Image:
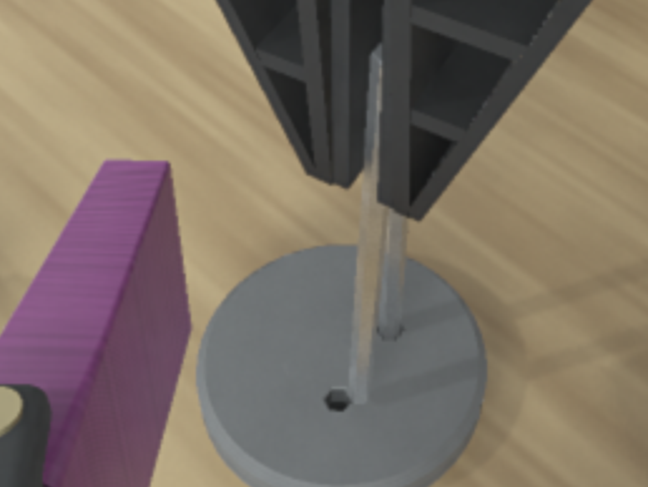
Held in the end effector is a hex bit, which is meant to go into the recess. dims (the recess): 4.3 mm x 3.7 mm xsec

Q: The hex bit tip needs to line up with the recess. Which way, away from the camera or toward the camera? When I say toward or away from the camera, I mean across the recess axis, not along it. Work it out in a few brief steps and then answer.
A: Lower end at [359, 395], recess at [337, 399]
Gap along the axis ≈ 2.3 mm
Pushed straight in, it lands at [358, 403]
Its miss has a component of 4.1 px toward the camera
Scale that way ≈ 5.92 px/mm
Offset = 4.1 / 5.92 = 0.7 mm
Answer: away
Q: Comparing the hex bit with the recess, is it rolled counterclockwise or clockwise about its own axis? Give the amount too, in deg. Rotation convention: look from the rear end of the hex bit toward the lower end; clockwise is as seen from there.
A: Hard to tell from this view: probably between 8 degrees clockwise and 22 degrees counterclockwise. I'd look again from closer, or from another side.
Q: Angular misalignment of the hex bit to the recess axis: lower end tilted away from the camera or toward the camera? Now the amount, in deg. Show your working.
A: Lower end at [359, 395]
50 mm back along its center line: [376, 186]
If it were straight, that would be at [363, 178]
The difference has a component of 7.3 px toward the camera
At about 6.57 px/mm, that's 7.3 / 6.57 = 1.1 mm
Its rear end leans asin(1.1 / 50) = 1° that way, so its lower end points away from the camera
Answer: away, 1 degree
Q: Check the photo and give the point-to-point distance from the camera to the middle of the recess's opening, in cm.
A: 16.4 cm
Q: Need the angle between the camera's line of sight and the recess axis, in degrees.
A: 29 degrees
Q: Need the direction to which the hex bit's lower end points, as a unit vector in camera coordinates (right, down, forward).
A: [-0.09, 0.67, 0.74]
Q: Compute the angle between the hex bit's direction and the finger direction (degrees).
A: 2 degrees
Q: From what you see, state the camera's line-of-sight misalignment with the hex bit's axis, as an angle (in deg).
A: 28 degrees
